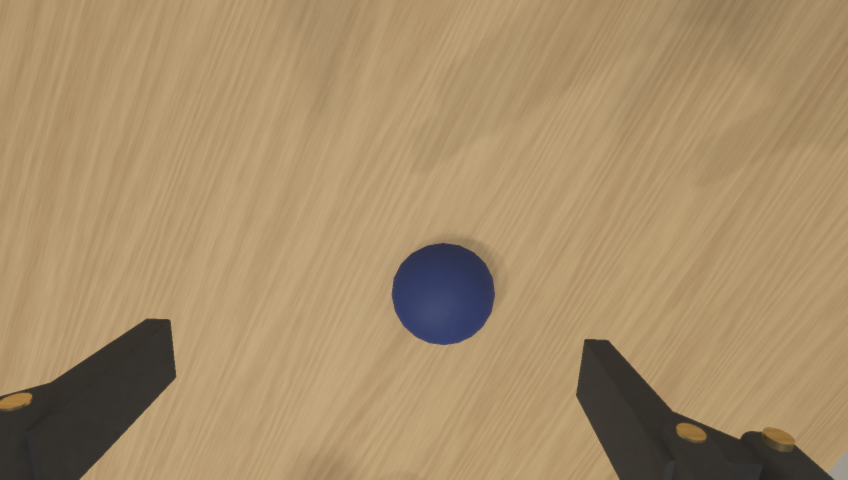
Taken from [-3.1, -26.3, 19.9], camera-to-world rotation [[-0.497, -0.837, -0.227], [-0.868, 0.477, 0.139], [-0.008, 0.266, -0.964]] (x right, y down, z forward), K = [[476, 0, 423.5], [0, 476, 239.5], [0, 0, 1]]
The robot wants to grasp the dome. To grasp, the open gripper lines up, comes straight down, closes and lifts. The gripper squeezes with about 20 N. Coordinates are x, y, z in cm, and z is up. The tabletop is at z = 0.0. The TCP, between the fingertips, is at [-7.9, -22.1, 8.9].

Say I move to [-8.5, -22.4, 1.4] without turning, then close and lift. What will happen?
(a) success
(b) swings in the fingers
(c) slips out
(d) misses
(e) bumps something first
c
